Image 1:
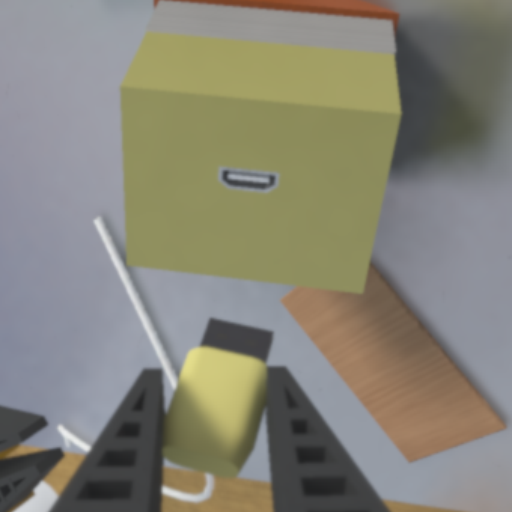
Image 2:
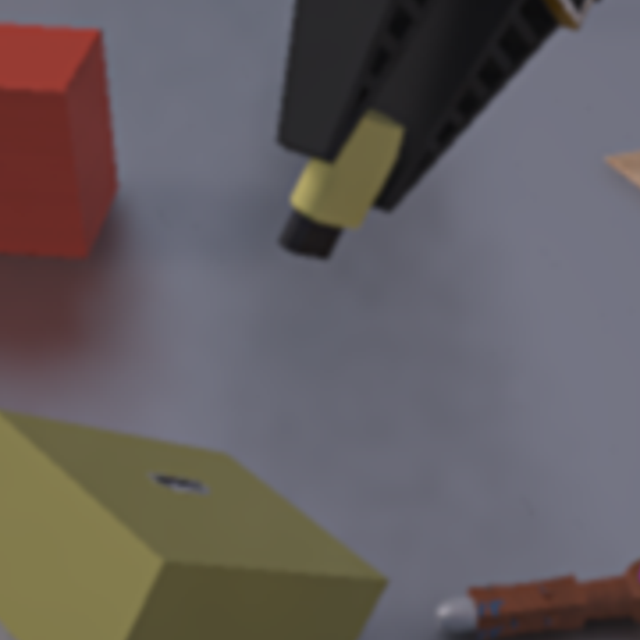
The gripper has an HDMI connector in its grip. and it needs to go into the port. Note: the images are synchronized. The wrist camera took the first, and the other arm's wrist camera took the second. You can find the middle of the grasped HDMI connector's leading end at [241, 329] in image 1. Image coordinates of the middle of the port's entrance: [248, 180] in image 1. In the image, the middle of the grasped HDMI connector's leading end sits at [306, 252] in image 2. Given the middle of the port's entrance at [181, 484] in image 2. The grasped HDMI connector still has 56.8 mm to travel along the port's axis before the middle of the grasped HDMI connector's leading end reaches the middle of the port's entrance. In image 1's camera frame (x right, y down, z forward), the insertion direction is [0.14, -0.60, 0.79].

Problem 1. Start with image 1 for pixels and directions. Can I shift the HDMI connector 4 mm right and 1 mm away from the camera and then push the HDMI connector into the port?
No. That move goes the wrong way. Swing the HDMI connector's back end 8 deg right and 9 deg toward the camera, pivoting on its tip. Move the HDMI connector 4 mm left and 1 mm away from the camera. Then guide it straight in.
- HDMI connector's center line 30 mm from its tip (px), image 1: [201, 455]
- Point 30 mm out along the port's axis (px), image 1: [236, 249]
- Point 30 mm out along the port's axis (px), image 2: [240, 363]
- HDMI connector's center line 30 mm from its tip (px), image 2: [371, 123]
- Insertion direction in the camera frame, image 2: [-0.46, 0.86, 0.24]
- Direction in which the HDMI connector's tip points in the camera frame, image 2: [-0.47, 0.77, 0.43]
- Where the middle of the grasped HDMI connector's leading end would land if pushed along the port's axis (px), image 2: [193, 485]
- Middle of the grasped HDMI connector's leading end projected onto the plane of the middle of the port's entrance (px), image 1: [263, 180]
